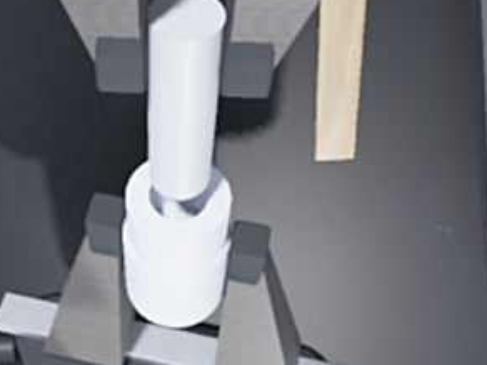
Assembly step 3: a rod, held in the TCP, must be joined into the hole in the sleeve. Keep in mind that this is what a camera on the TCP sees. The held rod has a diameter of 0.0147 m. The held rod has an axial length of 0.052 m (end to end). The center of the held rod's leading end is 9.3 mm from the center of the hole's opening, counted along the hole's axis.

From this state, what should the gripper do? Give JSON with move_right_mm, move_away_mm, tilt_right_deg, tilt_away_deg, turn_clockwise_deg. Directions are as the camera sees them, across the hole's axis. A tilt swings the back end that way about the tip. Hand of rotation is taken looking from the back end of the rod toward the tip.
{"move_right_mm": 0.0, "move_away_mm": 0.0, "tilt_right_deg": 0, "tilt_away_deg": 0, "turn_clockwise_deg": 0}
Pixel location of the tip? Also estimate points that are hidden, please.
(179, 173)
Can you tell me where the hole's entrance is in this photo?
(178, 194)
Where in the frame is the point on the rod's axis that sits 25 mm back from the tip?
(182, 107)
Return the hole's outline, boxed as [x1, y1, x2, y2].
[148, 170, 209, 221]
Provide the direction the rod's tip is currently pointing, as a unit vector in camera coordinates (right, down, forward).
[0.01, 0.65, 0.76]
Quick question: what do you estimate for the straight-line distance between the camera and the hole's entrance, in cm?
17.7 cm
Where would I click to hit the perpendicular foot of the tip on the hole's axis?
(179, 173)
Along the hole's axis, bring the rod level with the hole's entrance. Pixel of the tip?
(178, 194)
